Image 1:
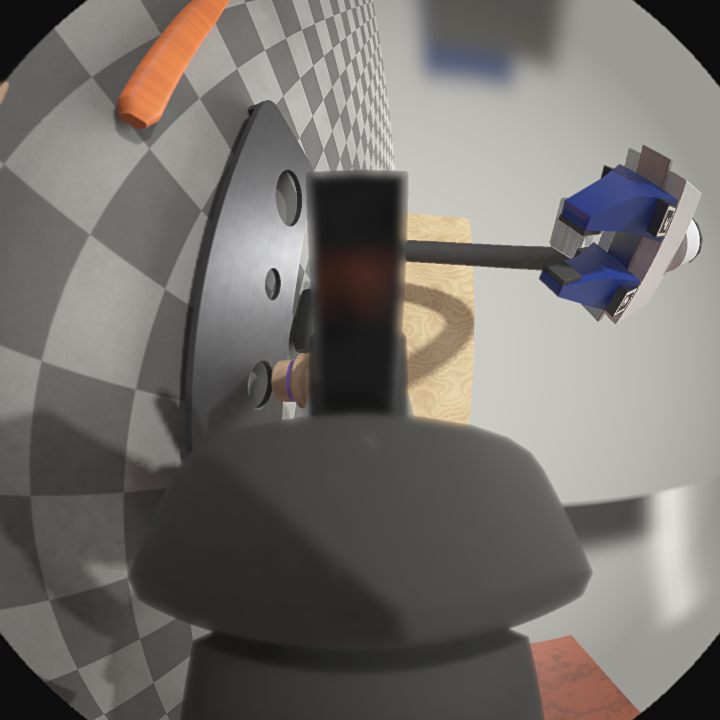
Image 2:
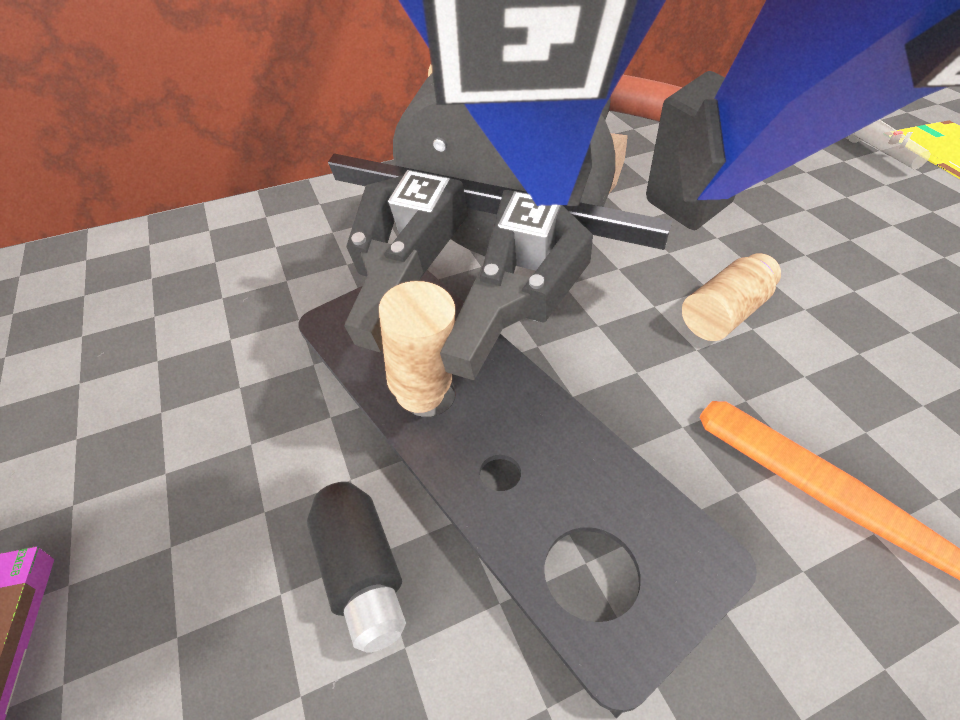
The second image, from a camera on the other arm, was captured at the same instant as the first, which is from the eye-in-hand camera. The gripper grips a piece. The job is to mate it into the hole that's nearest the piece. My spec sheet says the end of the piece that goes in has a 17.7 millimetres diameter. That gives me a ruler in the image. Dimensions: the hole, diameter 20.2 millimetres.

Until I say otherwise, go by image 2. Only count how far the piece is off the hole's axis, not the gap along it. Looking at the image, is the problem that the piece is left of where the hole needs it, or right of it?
It's left of it.
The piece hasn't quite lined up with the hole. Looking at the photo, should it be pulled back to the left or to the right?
It should be pulled back to the right.
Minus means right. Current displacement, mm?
3.0 mm
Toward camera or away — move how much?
4.4 mm away from the camera.
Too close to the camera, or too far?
Too close.
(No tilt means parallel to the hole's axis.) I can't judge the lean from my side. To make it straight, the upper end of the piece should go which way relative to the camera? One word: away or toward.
away
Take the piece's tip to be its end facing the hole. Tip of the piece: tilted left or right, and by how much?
Left by 4°
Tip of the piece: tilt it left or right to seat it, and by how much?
Right by 4°
